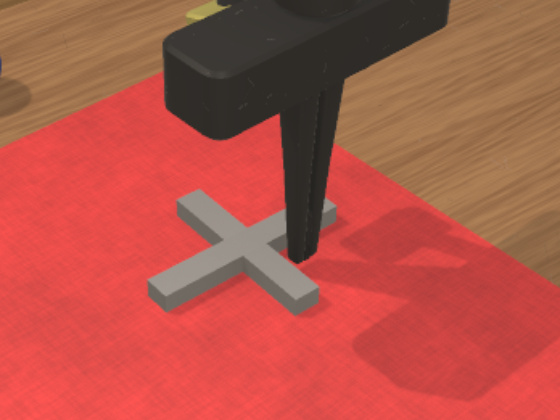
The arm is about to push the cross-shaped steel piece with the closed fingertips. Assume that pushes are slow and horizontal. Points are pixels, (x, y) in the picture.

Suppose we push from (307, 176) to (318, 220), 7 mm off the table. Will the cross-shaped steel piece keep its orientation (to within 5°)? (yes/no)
no
